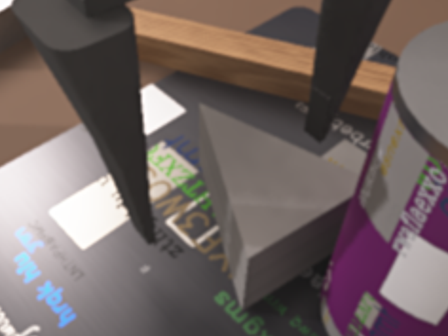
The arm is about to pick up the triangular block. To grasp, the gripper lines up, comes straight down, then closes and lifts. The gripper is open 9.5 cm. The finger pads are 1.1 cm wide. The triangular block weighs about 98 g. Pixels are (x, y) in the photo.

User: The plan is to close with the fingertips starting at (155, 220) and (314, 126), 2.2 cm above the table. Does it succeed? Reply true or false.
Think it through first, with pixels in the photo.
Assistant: Way in: clear.
The fingers overlap it by 1.9 cm from their tips.
Width at the pads: 2.8 cm
Once gripped, the pads press on it about 20° from head-on.
Weight: about 98 g
Center of mass: (267, 205), 2.2 cm horizontally from the middle of where it's gripped
The pads can hold that.
Answer: true
